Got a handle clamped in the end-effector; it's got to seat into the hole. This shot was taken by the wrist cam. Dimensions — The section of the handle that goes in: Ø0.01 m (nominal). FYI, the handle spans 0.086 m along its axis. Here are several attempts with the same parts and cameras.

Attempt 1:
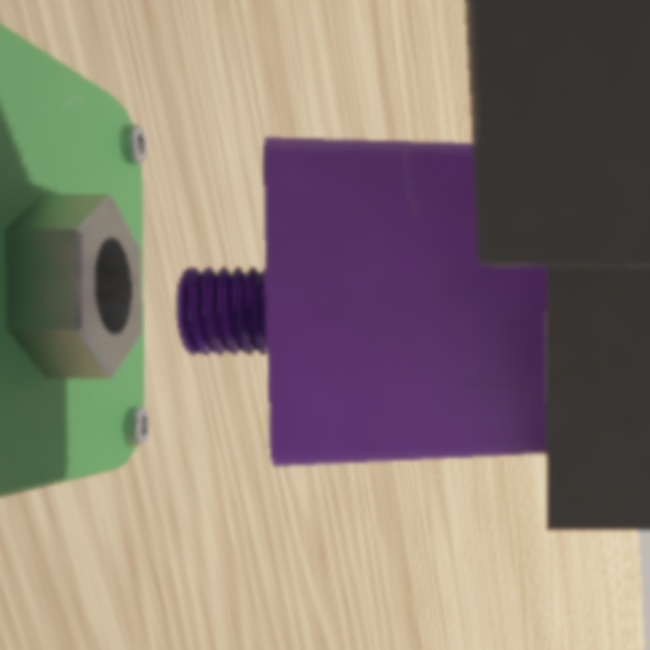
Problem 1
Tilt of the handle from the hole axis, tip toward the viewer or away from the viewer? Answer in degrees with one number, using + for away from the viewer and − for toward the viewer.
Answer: -1
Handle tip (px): [188, 311]

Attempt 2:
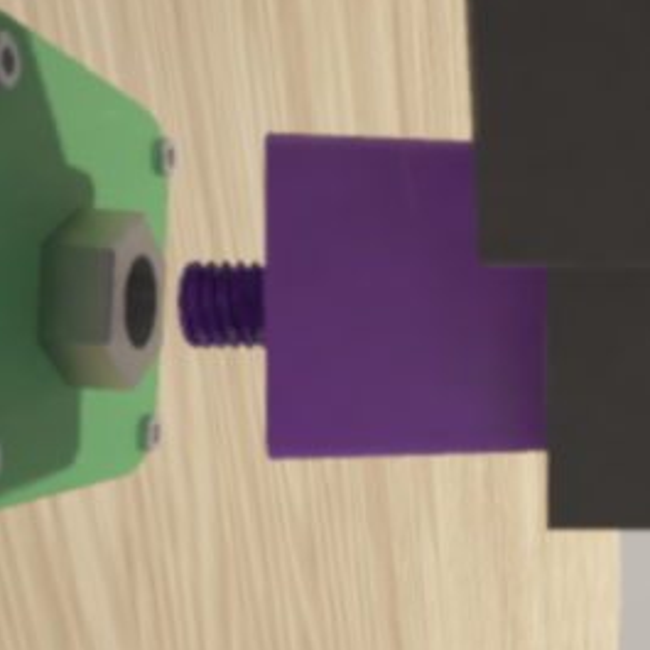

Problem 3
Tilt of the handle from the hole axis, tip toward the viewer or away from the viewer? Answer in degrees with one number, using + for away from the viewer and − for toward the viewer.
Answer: 1
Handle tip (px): [190, 304]

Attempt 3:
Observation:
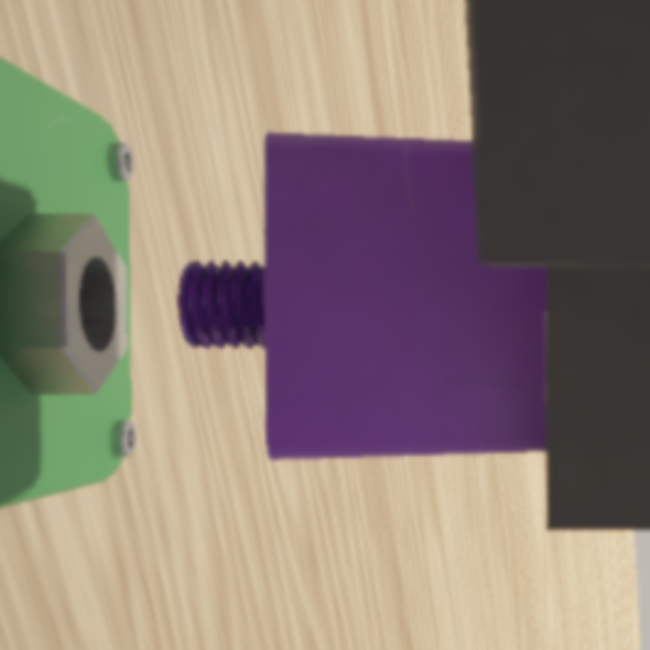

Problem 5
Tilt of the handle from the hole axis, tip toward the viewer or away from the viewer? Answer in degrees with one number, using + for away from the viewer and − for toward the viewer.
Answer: 0
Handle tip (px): [190, 304]

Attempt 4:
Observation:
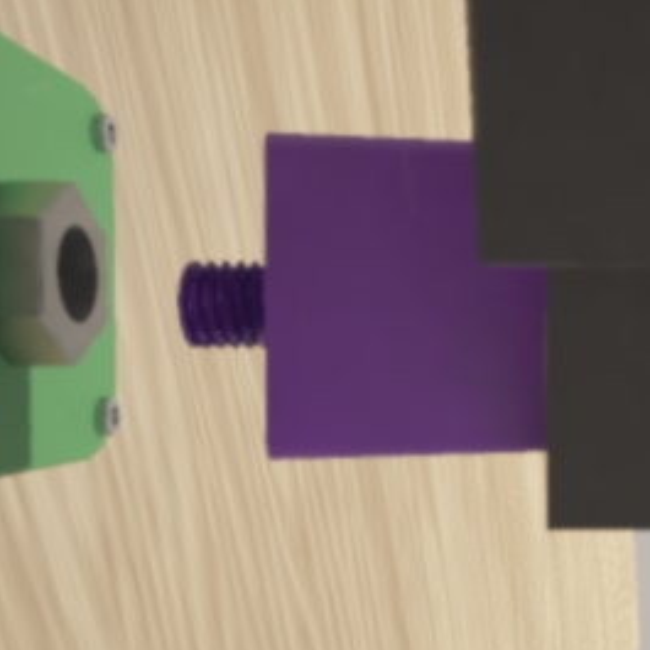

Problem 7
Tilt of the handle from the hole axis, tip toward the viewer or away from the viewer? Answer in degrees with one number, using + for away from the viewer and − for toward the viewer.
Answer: 0
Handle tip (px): [190, 304]

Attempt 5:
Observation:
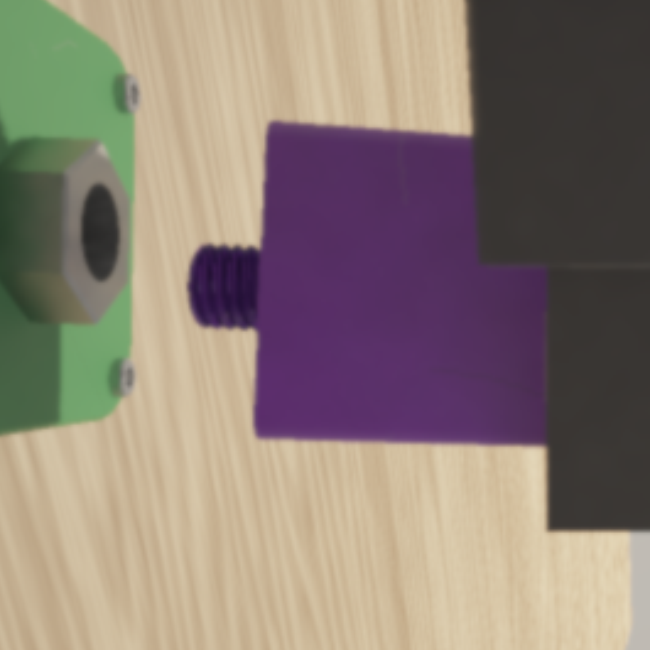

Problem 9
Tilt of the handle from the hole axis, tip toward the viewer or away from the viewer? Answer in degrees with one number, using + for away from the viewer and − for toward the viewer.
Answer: 5
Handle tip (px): [203, 285]
